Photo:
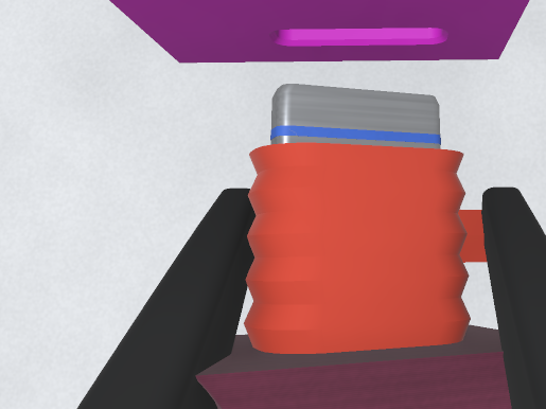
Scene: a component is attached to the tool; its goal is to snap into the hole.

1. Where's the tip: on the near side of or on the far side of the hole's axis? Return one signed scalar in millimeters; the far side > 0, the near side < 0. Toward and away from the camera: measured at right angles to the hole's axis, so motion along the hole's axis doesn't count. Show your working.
Tip at (358, 93), hole at (359, 37)
Gap along the axis ≈ 9.9 mm
Pushed straight in, it lands at (358, 31)
Its miss has a component of 6.2 px to the near side
Scale that way ≈ 2.04 px/mm
Offset = 6.2 / 2.04 = 3.0 mm
So: -3.0

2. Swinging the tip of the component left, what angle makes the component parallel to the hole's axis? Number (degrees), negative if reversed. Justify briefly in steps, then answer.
Tip at (358, 93)
30 mm back along its center line: (359, 303)
If it were straight, that would be at (357, 303)
The difference has a component of 1.6 px right
At about 7.19 px/mm, that's 1.6 / 7.19 = 0.2 mm
Its rear end leans asin(0.2 / 30) = 0° that way
So: 0

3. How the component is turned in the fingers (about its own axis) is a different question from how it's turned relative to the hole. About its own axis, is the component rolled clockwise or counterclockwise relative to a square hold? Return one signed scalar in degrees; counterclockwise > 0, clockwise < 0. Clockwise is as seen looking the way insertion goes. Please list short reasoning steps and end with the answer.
Across its tip, its midline runs from (278, 87) to (430, 99)
Square in the fingers, that would run from (277, 95) to (439, 92)
So it's rolled about 24° clockwise
So: -24

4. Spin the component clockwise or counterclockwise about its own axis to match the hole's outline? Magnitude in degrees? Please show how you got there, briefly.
Across its tip, its midline runs from (278, 87) to (430, 99)
Matched to the hole, that would run from (277, 95) to (439, 92)
So it's rolled about 24° clockwise
So: Counterclockwise, 24 deg
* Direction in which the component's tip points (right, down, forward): [-0.01, -0.97, 0.23]
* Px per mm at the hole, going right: 6.4
